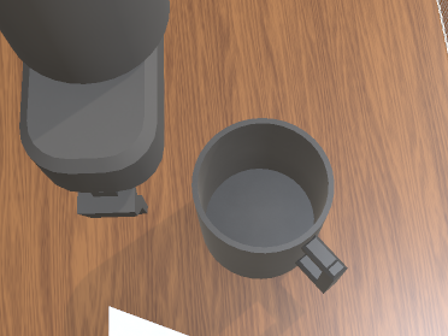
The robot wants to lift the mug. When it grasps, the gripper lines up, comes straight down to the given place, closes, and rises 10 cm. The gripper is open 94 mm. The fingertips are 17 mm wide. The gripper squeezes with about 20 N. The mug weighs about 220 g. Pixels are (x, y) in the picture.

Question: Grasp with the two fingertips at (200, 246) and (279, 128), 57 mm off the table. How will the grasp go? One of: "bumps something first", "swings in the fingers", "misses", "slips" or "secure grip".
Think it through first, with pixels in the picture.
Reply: Way in: clear.
The fingers overlap it by 24 mm from their tips.
Width at the pads: 82 mm
Once gripped, the pads press on it about 10° from head-on.
Weight: about 220 g
Center of mass: (266, 213), 21 mm horizontally from the middle of where it's gripped
The pads can hold that.
Answer: secure grip
